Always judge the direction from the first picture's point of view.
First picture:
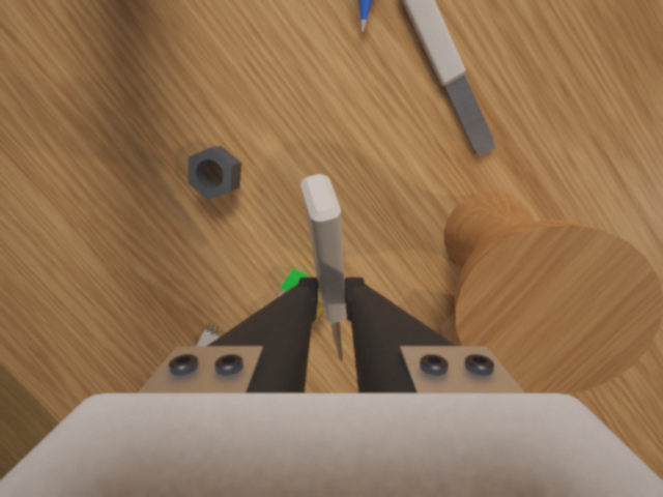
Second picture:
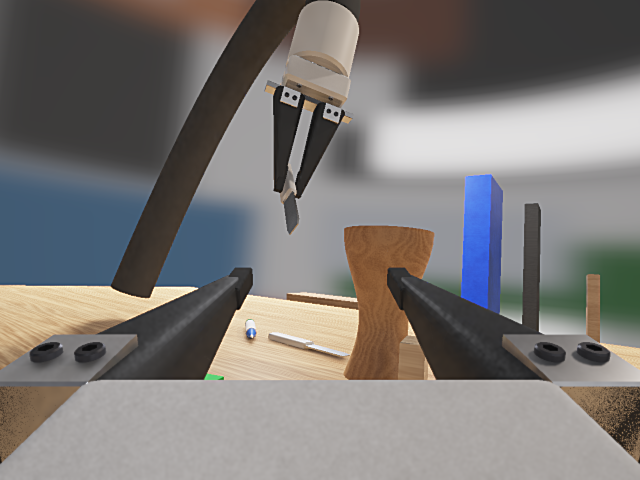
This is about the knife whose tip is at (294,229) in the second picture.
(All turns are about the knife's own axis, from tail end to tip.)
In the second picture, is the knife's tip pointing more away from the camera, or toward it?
toward
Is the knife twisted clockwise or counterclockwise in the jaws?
counterclockwise
